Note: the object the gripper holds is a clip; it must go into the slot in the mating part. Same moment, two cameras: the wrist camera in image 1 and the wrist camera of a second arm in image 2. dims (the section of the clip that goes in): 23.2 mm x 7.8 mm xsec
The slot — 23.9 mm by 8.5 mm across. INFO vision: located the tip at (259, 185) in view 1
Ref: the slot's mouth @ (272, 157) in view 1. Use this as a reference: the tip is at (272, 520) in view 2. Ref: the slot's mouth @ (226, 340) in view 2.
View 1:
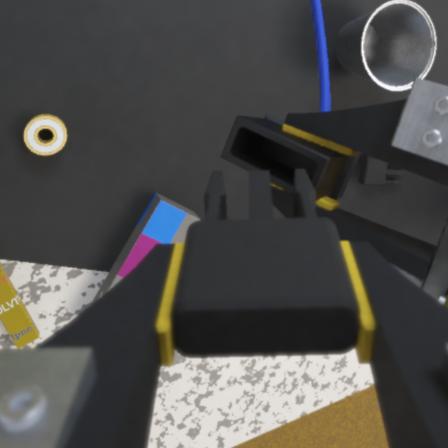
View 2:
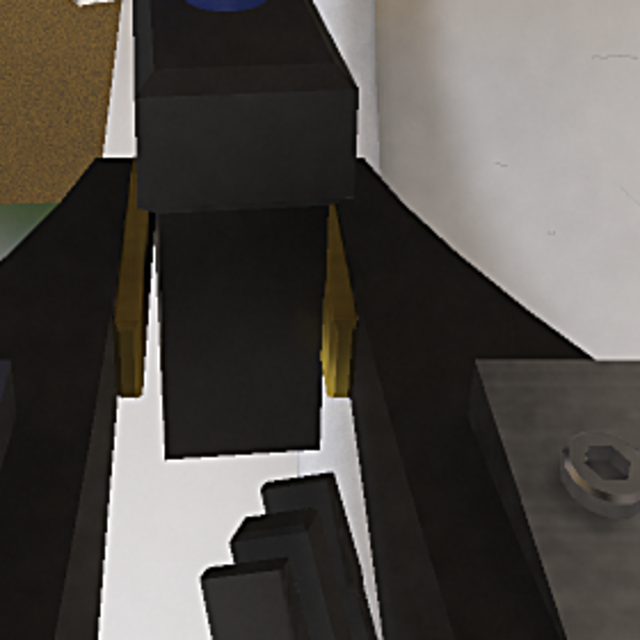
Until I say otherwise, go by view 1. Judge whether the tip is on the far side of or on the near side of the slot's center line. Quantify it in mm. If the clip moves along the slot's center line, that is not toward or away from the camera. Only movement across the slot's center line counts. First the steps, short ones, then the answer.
View 1: tip at (259, 185), slot at (272, 157)
View 2: tip at (272, 520), slot at (226, 340)
Let g be the gap along the axis, d the offset away from view 1's camera, and s the offset downward in view 1
s ≈ 6.0 mm
In view 1 it looks 3.6 mm out along the axis: 0.35 g + 0.94 d - 0.06 s = 3.6
In view 2 it looks 15.8 mm out along the axis: 0.77 g - 0.56 d + 0.3 s = 15.8
Solving: g = 16.7 mm, d = -2.0 mm
Final answer: 2.0 mm to the near side
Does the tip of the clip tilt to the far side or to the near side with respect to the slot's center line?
far side
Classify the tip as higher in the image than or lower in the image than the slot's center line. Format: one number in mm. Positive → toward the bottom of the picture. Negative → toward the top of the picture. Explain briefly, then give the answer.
Tip at (259, 185), slot at (272, 157)
Gap along the axis ≈ 16.7 mm
Pushed straight in, it lands at (282, 179)
Its miss has a component of 23.3 px toward the bottom of the picture
Scale that way ≈ 3.86 px/mm
Offset = 23.3 / 3.86 = 6.0 mm
Final answer: 6.0
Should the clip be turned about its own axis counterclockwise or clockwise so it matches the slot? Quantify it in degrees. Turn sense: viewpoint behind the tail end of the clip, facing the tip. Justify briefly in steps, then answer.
Across its tip, its midline runs from (213, 186) to (304, 184)
Matched to the slot, that would run from (215, 171) to (301, 198)
So it's rolled about 21° counterclockwise
Final answer: 21° clockwise
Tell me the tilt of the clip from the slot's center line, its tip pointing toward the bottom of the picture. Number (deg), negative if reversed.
-26
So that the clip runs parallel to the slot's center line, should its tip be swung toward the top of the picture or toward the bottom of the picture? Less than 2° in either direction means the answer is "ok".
down
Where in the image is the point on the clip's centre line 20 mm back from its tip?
(261, 234)
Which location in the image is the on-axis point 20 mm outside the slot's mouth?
(241, 160)
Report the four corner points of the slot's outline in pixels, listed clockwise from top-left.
(240, 125), (319, 162), (306, 192), (228, 153)
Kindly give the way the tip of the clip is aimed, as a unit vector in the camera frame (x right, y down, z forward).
[-0.01, -0.36, 0.93]
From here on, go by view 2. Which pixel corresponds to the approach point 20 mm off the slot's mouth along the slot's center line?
(226, 507)
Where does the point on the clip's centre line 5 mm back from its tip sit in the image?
(287, 577)
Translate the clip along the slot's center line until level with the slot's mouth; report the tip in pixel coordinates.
(275, 375)
